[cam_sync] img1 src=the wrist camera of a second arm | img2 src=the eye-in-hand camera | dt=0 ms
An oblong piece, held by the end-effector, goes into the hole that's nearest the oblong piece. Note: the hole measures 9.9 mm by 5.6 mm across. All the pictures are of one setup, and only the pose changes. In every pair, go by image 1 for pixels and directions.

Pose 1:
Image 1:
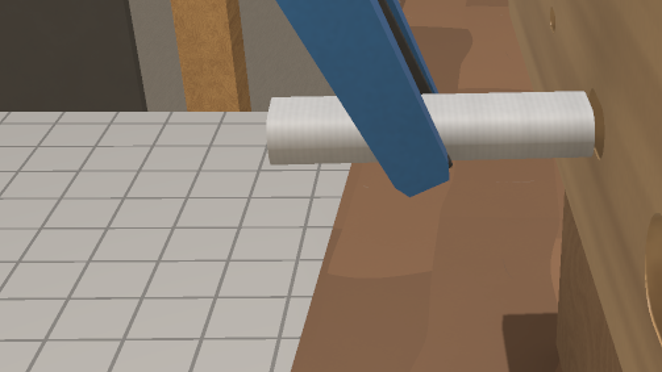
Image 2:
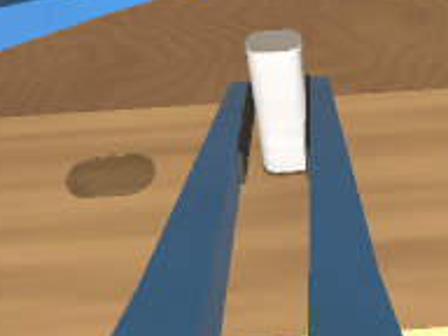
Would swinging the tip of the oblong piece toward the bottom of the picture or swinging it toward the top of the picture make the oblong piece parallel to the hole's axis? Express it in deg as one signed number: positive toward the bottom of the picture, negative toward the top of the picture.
0

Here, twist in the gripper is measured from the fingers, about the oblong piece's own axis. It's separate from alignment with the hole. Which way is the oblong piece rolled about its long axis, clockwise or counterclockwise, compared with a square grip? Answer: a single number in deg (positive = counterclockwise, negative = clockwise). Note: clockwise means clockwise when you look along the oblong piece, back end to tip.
0

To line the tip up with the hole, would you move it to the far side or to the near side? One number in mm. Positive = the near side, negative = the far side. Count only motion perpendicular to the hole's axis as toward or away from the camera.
0

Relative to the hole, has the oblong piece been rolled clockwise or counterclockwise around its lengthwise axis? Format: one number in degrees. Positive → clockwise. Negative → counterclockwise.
0
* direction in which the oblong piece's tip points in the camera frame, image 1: [1.00, -0.04, 0.08]

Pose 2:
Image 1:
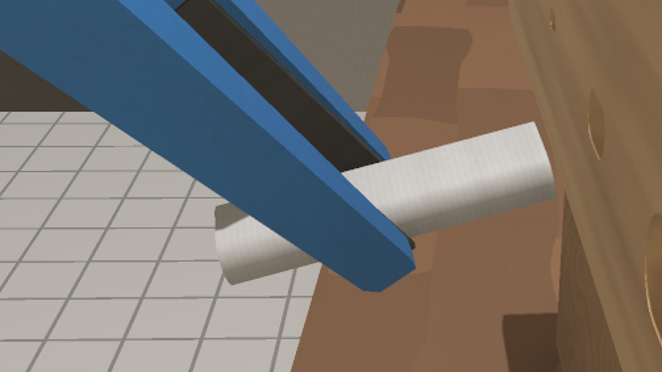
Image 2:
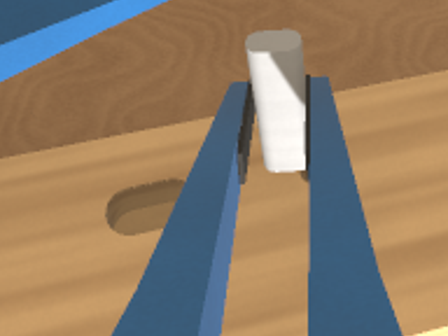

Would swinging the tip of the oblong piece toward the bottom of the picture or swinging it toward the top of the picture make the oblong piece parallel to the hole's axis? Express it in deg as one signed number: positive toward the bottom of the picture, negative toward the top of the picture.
13

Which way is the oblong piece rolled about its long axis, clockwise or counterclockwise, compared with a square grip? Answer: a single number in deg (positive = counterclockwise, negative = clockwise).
0

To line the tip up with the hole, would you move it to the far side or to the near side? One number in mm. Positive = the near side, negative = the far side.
-7

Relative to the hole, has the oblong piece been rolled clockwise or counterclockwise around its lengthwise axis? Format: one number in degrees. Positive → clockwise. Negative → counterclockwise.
13
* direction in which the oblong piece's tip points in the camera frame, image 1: [0.97, -0.26, 0.01]
